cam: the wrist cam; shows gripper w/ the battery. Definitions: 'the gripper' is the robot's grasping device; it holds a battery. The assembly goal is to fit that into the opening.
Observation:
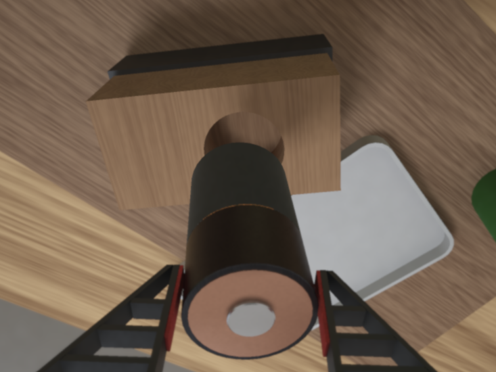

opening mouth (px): [244, 151]
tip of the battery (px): [239, 185]
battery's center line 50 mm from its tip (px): [248, 285]
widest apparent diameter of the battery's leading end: 95 px
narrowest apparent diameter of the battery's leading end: 81 px
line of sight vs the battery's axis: 31°
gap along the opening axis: 44.6 mm
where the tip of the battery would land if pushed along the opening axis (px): [243, 137]
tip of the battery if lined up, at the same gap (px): [239, 200]
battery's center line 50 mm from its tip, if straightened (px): [230, 275]
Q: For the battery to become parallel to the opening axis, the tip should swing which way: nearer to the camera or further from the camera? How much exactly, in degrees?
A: further, 3°
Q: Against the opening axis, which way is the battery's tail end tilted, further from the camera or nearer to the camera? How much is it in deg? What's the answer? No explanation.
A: further, 3°
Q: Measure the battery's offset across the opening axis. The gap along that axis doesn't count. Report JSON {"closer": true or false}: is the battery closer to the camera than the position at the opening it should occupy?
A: {"closer": true}
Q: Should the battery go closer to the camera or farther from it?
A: Farther
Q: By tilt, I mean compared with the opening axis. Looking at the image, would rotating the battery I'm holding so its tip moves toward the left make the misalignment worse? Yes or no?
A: Yes
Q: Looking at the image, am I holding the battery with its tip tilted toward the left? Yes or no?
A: Yes
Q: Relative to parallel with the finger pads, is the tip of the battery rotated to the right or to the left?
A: left
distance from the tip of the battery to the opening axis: 6.2 mm
